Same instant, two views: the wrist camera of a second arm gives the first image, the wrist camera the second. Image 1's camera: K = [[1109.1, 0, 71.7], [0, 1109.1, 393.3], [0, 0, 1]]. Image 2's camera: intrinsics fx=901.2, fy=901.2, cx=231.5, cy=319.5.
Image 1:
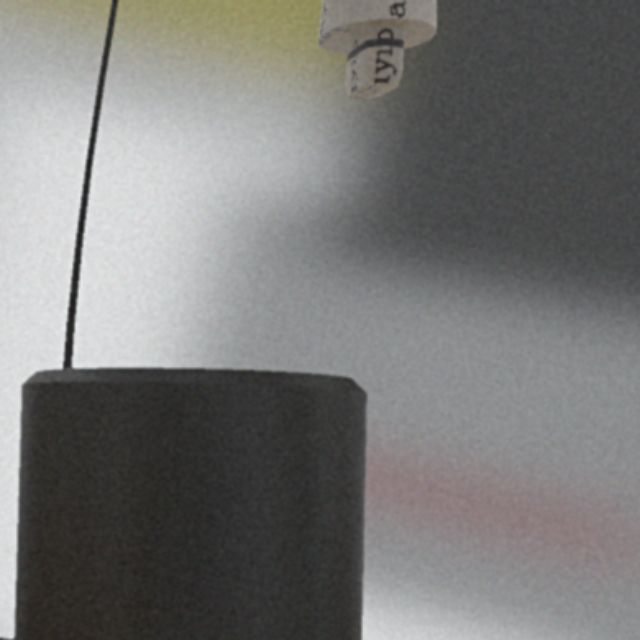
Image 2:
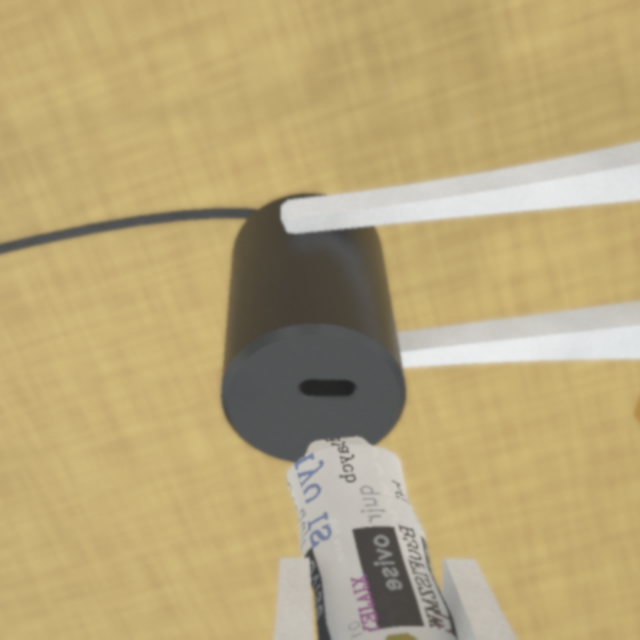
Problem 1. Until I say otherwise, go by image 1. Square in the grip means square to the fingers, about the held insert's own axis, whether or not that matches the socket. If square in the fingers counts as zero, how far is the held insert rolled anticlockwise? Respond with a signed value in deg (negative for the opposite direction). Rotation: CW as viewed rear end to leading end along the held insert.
0.0
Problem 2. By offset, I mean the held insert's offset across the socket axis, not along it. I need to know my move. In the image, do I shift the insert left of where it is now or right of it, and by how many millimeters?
Left of it, 14.0 mm
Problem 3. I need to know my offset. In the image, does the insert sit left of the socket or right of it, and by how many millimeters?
Right of it, 14.0 mm
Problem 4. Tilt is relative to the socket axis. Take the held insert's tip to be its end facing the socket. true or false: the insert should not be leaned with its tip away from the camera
true
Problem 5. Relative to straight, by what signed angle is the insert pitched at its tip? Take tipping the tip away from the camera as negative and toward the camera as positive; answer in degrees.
-7.6°
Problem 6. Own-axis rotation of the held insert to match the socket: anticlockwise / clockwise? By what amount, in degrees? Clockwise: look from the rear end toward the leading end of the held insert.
2.0° clockwise
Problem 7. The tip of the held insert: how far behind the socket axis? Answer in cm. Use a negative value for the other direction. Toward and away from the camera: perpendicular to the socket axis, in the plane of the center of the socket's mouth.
0.33
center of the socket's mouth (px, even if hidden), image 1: (227, 376)
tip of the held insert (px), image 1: (372, 91)
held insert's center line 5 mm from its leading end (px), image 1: (375, 41)
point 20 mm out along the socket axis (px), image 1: (231, 182)
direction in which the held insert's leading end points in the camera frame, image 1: [-0.03, 0.99, 0.10]
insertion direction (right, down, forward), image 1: [-0.03, 1.00, -0.03]
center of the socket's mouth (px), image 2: (327, 389)
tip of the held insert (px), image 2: (336, 446)
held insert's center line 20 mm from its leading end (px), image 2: (364, 550)
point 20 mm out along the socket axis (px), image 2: (332, 466)
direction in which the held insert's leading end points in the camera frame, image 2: [-0.09, -0.59, 0.81]
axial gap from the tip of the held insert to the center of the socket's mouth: 3.00 cm
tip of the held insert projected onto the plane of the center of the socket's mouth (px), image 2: (328, 328)
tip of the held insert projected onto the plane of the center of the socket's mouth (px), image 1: (366, 380)
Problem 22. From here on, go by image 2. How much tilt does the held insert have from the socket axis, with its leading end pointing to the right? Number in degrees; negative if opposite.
-7.8
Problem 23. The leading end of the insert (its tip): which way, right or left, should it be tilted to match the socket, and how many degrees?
Right, 7.8°
